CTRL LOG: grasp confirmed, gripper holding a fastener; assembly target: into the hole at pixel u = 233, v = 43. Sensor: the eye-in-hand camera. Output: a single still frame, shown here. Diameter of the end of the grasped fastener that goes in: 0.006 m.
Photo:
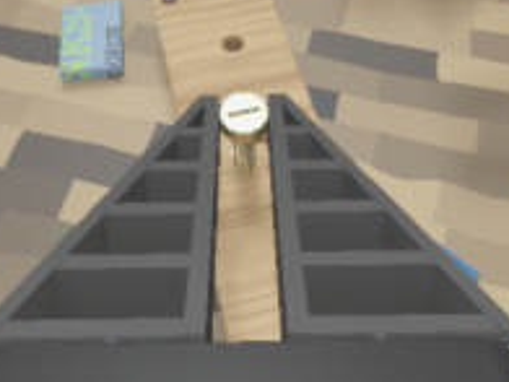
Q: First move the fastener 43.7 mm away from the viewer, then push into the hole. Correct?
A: No. Tilt the fastener's upper end 6 deg away from the viewer, pivoting on its lower end. Then make that move, and push it straight in.
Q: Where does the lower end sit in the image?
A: (244, 165)
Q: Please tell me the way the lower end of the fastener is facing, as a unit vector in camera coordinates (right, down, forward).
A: [0.00, 0.49, 0.87]
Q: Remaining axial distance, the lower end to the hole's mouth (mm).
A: 0.4 mm
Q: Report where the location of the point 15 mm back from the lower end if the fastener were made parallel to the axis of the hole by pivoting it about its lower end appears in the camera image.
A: (241, 134)
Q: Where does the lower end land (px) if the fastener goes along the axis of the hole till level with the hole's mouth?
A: (244, 166)
